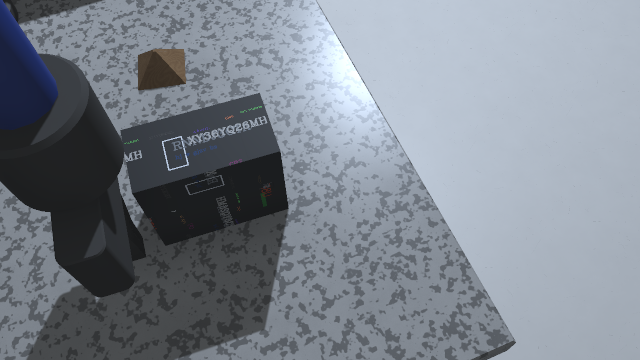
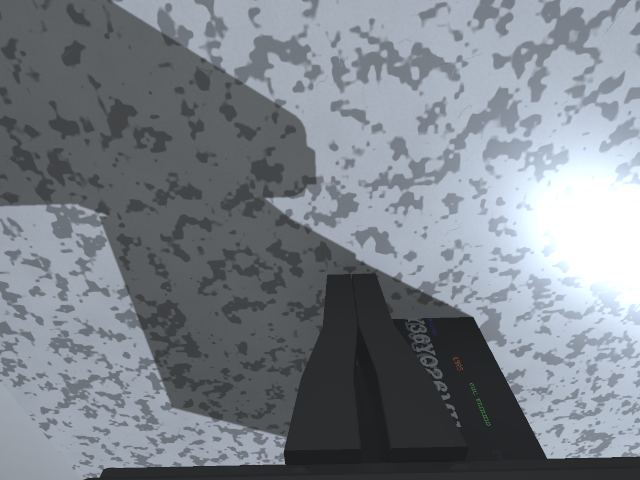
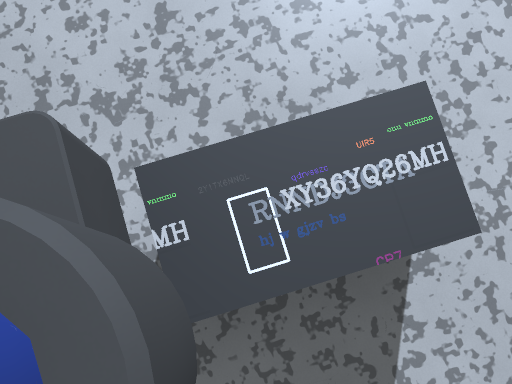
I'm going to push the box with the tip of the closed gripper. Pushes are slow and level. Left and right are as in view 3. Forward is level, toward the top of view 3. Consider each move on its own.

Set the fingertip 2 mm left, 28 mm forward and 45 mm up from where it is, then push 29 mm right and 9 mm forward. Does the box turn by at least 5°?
No

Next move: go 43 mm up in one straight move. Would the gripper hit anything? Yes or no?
No

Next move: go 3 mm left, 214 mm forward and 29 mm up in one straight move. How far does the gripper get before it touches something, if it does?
About 33 mm

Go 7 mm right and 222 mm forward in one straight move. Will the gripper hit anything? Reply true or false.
true
